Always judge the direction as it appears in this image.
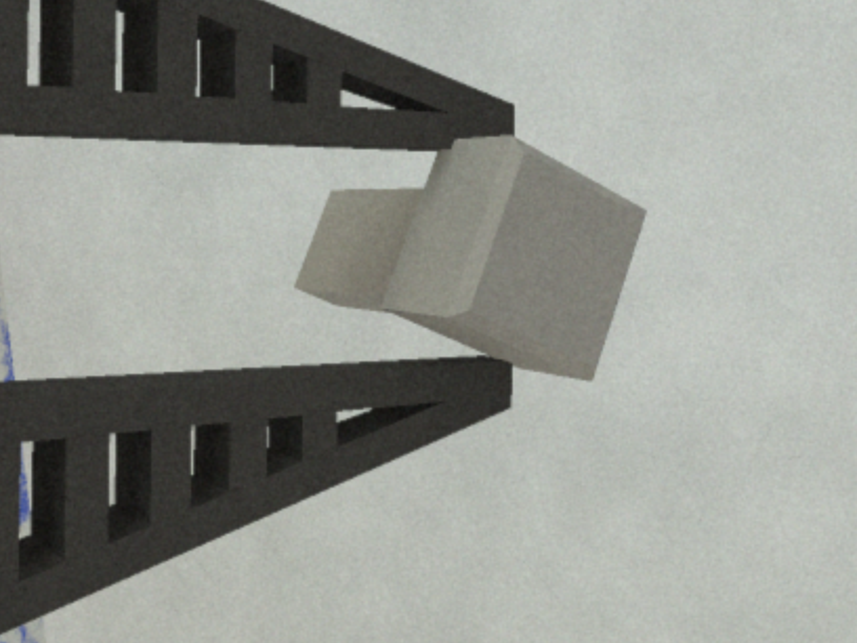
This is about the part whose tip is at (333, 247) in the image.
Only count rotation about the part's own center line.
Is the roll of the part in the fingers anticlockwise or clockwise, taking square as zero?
Clockwise
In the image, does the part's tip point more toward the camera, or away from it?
Away
